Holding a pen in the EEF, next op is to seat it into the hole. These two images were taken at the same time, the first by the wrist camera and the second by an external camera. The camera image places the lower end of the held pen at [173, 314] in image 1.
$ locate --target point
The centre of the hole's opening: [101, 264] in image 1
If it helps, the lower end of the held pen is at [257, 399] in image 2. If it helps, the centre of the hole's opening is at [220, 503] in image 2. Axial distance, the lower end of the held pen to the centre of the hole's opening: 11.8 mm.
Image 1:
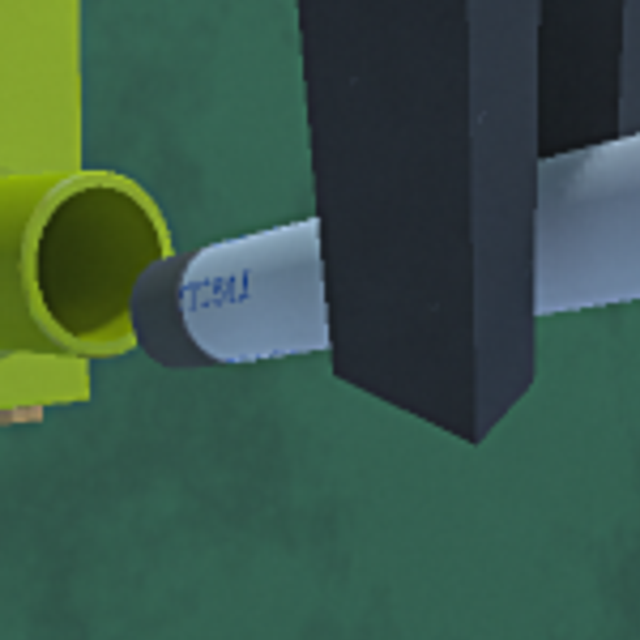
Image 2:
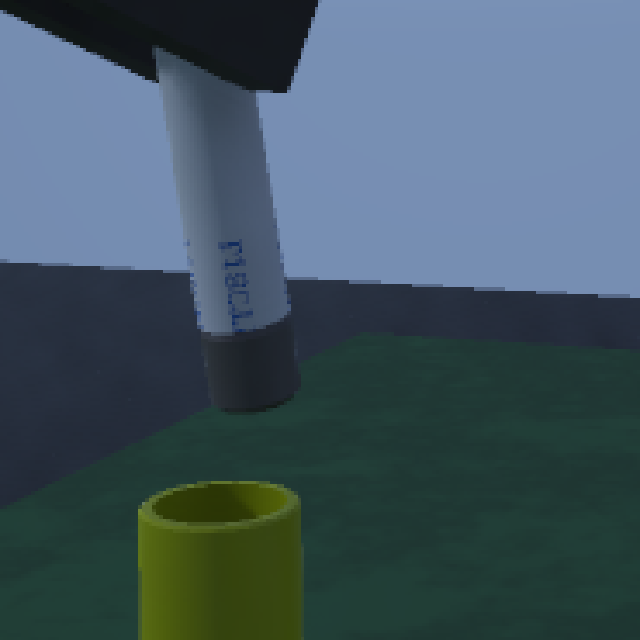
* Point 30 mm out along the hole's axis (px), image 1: [299, 267]
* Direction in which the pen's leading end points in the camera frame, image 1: [-0.68, 0.16, 0.72]
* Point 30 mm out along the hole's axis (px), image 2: [215, 246]
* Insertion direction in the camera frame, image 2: [0.02, 1.00, -0.01]
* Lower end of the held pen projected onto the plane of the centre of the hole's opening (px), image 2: [259, 499]
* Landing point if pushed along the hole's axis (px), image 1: [102, 310]
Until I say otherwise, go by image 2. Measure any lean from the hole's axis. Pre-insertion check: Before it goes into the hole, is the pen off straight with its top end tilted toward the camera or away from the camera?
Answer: Its top end is tilted 6.3° toward the camera.
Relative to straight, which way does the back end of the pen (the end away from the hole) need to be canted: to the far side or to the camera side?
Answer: Far side
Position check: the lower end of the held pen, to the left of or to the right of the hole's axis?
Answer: Right
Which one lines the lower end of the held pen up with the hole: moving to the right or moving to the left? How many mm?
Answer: Left, 4.6 mm
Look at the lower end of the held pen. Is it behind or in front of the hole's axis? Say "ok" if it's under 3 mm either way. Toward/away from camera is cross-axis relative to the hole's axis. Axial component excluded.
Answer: ok
